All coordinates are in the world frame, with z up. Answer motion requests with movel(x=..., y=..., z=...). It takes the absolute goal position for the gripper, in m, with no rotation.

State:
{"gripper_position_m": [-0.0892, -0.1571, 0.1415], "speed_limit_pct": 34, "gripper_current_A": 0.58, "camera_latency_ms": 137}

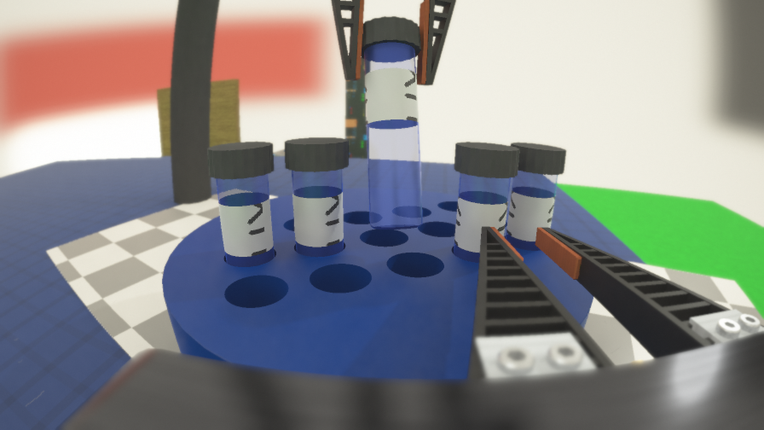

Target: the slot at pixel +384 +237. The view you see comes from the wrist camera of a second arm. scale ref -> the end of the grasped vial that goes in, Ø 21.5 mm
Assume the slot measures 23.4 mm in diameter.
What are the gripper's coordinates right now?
[-0.0892, -0.1571, 0.1415]
